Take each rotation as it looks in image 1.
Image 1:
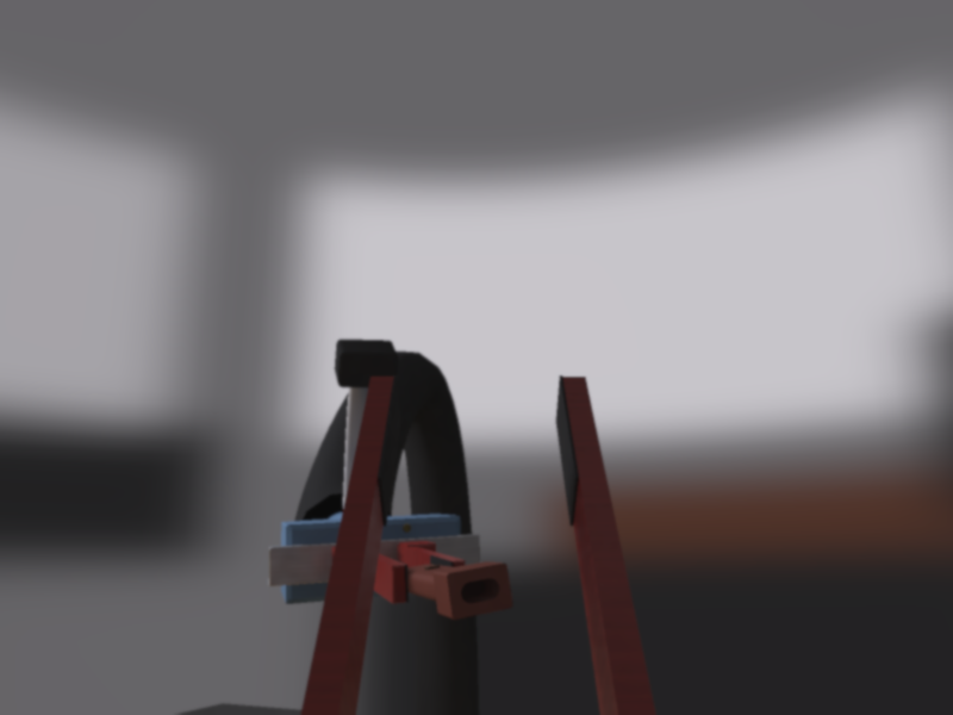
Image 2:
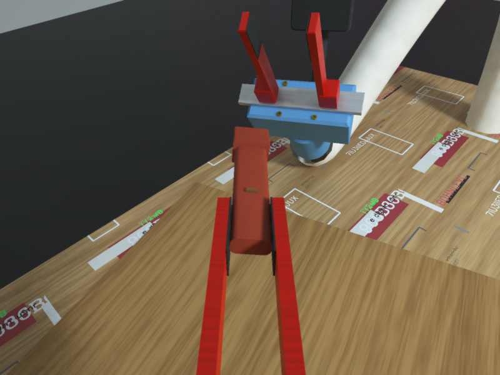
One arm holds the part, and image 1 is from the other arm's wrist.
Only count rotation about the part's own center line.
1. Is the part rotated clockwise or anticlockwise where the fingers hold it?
Anticlockwise
